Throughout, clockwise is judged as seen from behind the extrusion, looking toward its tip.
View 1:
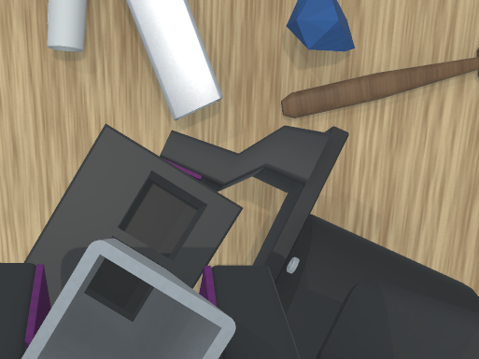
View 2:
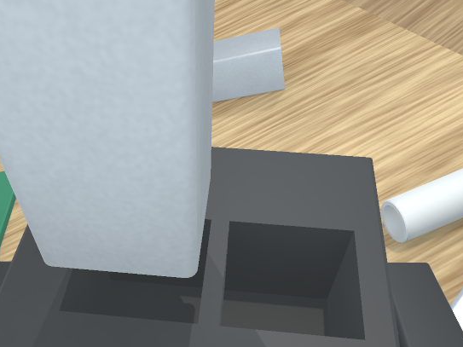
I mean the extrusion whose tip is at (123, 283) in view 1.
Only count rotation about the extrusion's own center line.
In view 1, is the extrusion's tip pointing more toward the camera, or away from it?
away

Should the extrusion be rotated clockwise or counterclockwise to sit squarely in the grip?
counterclockwise
